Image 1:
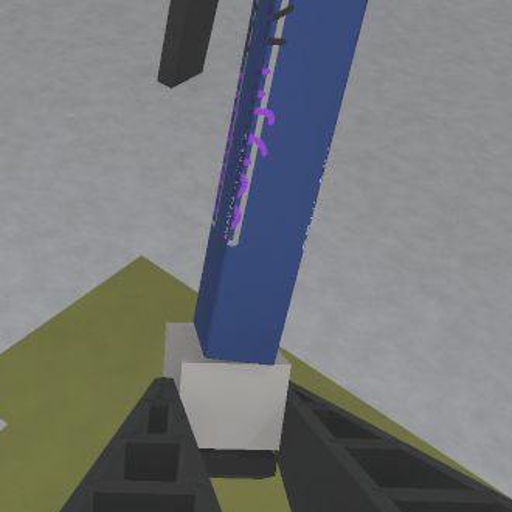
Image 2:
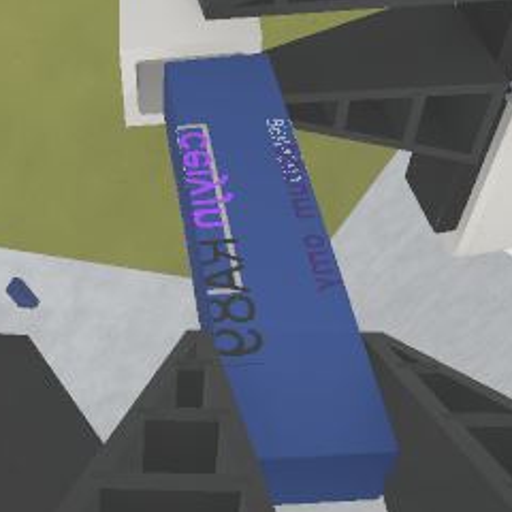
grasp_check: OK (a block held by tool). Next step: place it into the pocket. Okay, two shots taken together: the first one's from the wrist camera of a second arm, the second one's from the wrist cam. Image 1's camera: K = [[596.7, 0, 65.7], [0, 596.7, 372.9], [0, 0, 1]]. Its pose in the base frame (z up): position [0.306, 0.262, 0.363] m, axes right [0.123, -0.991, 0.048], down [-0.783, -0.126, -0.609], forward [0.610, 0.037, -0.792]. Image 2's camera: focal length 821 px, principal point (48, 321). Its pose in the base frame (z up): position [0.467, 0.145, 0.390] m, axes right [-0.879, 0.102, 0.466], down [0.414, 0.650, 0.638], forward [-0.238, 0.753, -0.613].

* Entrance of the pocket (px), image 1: (221, 341)
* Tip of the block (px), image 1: (230, 341)
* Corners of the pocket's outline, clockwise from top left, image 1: (180, 326), (244, 327), (270, 359), (195, 357)
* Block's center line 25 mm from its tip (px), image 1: (260, 205)
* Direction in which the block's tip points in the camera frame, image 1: [-0.09, 0.90, 0.42]
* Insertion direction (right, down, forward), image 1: [0.00, 0.94, 0.35]
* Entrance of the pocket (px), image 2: (189, 84)
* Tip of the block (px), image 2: (214, 85)
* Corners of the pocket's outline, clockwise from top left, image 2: (135, 60), (245, 51), (241, 107), (138, 115)
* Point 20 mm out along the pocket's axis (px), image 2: (195, 158)
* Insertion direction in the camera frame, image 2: [0.05, -0.82, 0.57]
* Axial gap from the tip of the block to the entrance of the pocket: 1.3 mm
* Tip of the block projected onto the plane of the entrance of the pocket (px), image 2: (213, 80)
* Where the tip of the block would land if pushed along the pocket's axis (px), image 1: (229, 348)
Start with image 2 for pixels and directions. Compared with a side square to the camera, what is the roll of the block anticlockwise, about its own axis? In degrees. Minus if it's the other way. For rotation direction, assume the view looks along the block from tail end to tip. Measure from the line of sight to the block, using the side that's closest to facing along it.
-14
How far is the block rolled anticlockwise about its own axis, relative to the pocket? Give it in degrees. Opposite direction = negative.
-2
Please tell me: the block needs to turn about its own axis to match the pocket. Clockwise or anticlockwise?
Anticlockwise
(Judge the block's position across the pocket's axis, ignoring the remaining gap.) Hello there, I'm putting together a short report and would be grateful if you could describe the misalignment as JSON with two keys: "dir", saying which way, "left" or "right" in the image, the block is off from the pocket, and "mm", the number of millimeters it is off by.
{"dir": "right", "mm": 4.5}
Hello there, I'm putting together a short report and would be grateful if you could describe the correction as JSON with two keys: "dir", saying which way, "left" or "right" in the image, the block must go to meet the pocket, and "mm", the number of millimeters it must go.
{"dir": "left", "mm": 4.5}
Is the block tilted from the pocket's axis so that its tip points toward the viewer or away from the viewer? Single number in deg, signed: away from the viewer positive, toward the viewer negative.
5
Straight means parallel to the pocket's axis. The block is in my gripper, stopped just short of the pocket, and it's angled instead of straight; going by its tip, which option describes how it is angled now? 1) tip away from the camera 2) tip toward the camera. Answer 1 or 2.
1
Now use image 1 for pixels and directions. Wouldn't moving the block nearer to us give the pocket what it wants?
No
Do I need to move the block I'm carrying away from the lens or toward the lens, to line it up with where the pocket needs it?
I need to move it away from the lens.
